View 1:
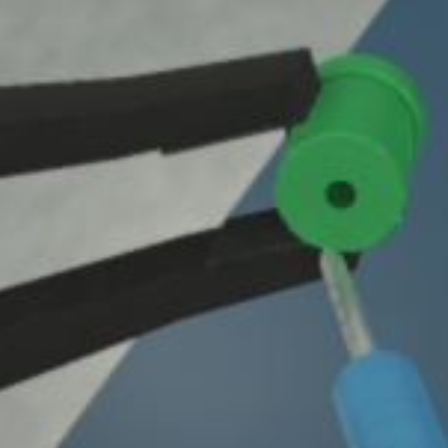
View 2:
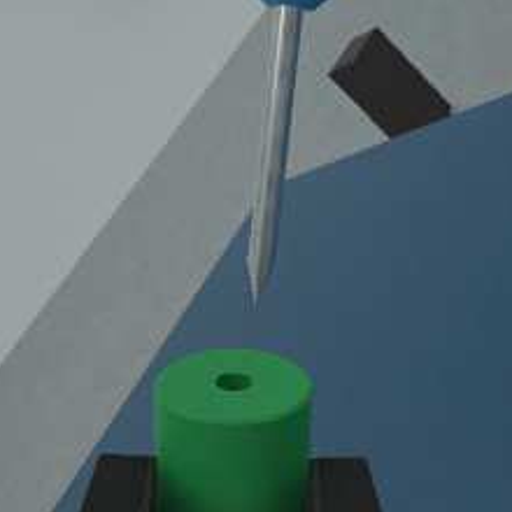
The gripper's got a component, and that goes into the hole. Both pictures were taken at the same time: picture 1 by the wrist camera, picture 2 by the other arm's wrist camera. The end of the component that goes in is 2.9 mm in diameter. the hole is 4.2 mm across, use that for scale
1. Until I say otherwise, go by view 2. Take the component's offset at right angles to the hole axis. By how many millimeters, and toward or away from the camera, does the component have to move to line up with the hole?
1.7 mm away from the camera.

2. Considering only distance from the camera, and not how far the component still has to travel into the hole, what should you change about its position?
Move it farther from the camera
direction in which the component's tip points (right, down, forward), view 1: [-0.28, -0.40, 0.87]
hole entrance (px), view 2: (234, 381)
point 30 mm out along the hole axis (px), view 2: (237, 117)
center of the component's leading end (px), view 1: (325, 247)
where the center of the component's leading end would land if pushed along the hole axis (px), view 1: (333, 213)
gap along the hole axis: 10.2 mm
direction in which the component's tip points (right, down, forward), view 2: [-0.11, 0.99, 0.08]
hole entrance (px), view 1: (340, 194)
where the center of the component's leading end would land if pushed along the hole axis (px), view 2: (255, 389)
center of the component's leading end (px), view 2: (257, 303)

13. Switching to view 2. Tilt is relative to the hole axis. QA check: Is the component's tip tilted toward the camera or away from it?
The tip is tilted 14° toward the camera.

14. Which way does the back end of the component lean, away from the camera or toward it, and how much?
Away from the camera, 14 degrees.
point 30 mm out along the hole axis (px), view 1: (317, 302)

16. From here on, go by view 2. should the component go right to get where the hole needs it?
no

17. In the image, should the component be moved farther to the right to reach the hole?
No
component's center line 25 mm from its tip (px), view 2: (282, 67)

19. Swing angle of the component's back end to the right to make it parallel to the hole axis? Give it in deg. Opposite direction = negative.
-5

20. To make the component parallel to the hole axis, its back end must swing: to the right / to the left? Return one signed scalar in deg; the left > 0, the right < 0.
5
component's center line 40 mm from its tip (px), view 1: (390, 424)

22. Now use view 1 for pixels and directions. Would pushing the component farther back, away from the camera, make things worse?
Yes
